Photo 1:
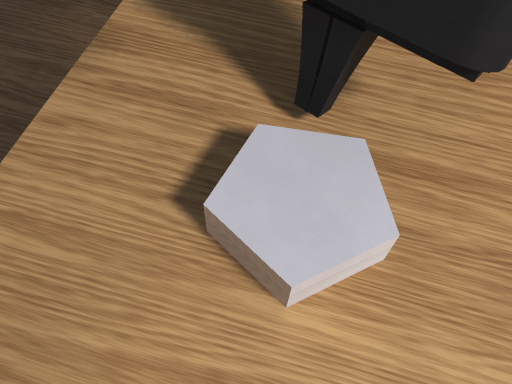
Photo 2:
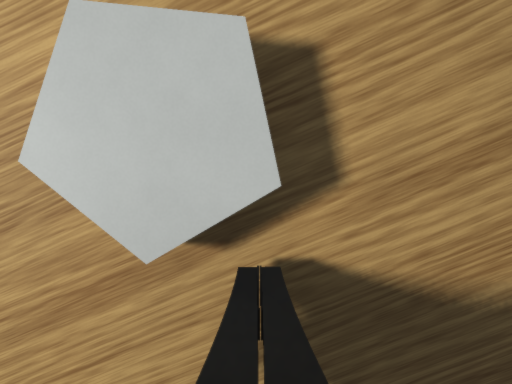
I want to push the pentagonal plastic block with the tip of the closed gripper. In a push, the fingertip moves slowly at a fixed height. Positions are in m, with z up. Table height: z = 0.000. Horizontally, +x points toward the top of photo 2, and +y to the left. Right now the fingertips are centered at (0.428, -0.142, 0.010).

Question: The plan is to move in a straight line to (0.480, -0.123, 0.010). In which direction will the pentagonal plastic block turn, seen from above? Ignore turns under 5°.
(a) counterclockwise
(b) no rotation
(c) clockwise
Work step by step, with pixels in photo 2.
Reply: The push goes from (259, 279) to (205, 142).
In photo 2, it goes mostly up.
The center of mass is at (163, 131).
The push's line passes right of the center of mass.
Pushing up, right of the center of mass, turns it counterclockwise.
Answer: a
